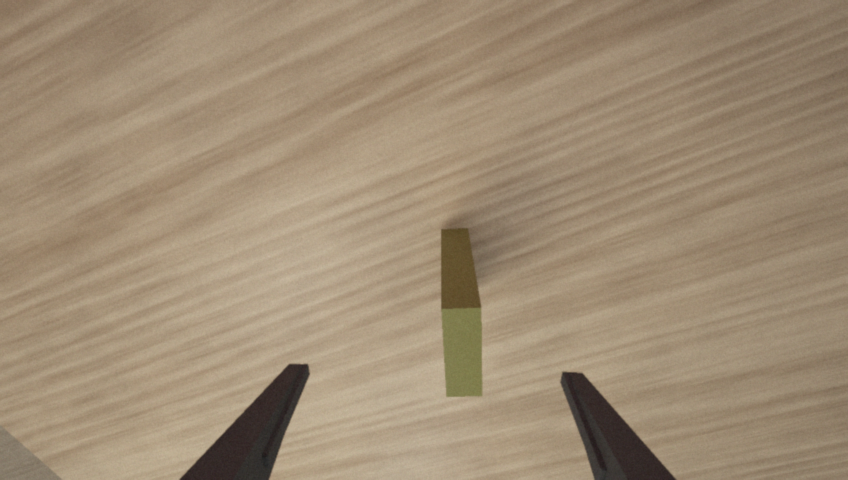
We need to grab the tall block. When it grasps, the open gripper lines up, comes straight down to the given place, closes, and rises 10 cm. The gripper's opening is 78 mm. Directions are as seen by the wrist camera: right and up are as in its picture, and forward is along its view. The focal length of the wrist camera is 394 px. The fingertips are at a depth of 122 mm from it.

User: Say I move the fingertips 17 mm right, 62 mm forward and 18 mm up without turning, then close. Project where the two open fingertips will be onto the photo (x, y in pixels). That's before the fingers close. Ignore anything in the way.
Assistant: (383, 286) and (550, 290)

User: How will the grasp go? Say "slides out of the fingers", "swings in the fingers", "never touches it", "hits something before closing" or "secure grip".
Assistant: secure grip

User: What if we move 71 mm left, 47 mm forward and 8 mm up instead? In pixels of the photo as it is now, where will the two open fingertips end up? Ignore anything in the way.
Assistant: (176, 315) and (355, 320)

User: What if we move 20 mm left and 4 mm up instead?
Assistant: (247, 357) and (497, 364)
